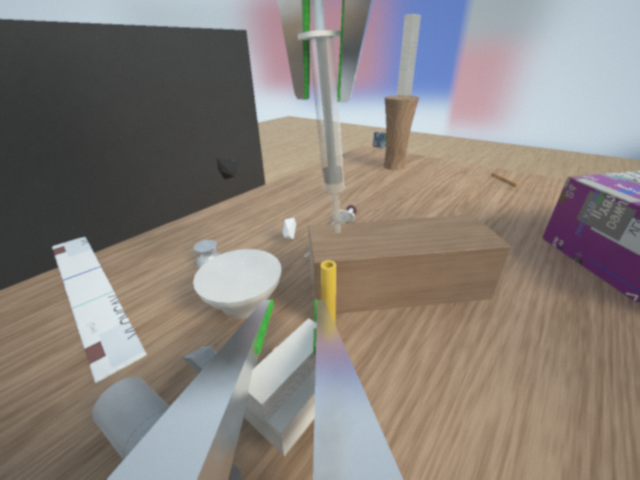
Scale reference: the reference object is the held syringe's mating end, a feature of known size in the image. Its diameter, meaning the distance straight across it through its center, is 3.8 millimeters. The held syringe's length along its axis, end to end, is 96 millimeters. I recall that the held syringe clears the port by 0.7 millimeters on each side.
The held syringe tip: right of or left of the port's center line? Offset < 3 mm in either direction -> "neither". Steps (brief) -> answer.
Tip at [337, 231], port at [328, 264]
Gap along the axis ≈ 20.7 mm
Pushed straight in, it lands at [337, 265]
Its miss has a component of 9.3 px right
Scale that way ≈ 1.9 px/mm
Offset = 9.3 / 1.9 = 4.9 mm
Answer: right

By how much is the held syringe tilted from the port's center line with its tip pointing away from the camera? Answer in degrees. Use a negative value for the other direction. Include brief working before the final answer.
Tip at [337, 231]
50 mm back along its center line: [328, 123]
If it were straight, that would be at [338, 124]
The difference has a component of 1.2 px farther from the camera
At about 0.49 px/mm, that's 1.2 / 0.49 = 2.4 mm
Its top leans asin(2.4 / 50) = 3° that way, so its tip points closer to the camera
Answer: -3

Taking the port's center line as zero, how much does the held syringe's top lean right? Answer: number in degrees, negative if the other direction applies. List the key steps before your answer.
Tip at [337, 231]
50 mm back along its center line: [328, 123]
If it were straight, that would be at [338, 124]
The difference has a component of 10.4 px left
At about 2.46 px/mm, that's 10.4 / 2.46 = 4.2 mm
Its top leans asin(4.2 / 50) = 5° that way, so its tip points right
Answer: -5

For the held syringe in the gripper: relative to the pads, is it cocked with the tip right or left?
right

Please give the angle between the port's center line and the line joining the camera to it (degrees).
54°

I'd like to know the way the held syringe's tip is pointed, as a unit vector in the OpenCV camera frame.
[0.11, 0.87, 0.47]

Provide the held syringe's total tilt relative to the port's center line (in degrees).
6°
